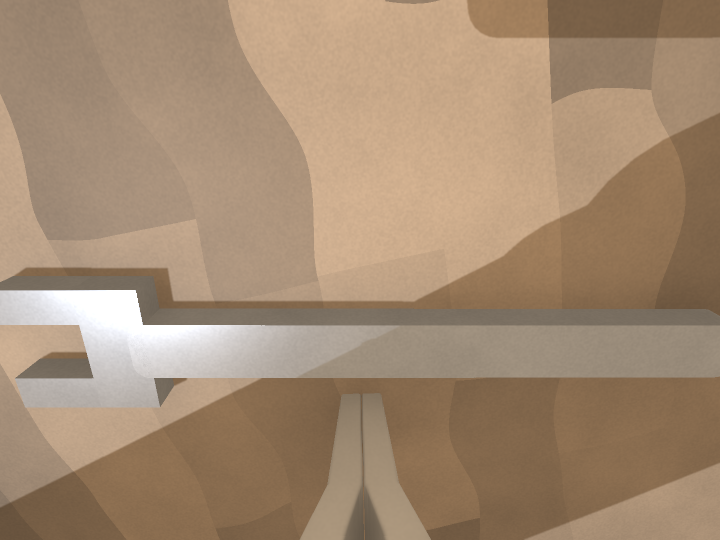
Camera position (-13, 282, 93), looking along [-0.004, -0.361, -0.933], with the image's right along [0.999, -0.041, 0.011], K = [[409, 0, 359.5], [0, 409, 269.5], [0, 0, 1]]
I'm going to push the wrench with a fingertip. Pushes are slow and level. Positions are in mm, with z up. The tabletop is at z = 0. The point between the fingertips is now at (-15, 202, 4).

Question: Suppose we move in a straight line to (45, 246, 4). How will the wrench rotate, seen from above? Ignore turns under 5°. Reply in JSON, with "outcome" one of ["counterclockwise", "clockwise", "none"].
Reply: {"outcome": "counterclockwise"}
